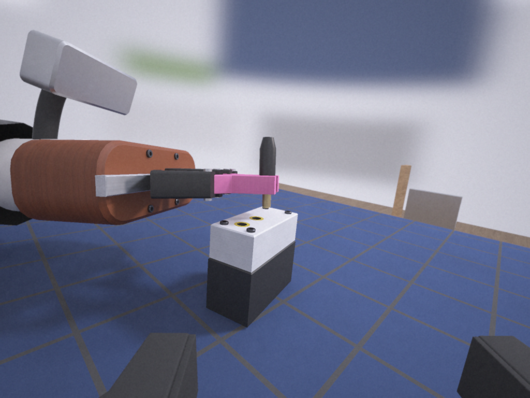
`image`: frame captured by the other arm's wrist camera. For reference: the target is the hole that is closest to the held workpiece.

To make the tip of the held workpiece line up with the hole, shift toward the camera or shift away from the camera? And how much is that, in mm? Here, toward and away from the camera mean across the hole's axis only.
Hard to tell from this view: probably between 4 mm toward and 6 mm away. A closer look or another angle would help.
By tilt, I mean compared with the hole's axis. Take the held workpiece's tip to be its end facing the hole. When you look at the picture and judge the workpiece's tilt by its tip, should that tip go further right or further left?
The tip should go further left.
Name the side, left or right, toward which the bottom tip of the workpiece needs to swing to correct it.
left
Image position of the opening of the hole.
[256, 218]
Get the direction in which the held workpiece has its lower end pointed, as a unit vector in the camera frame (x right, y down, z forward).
[-0.03, 0.99, 0.11]
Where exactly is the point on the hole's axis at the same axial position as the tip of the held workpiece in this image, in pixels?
[257, 207]
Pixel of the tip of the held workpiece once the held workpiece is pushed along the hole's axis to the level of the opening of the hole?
[265, 218]
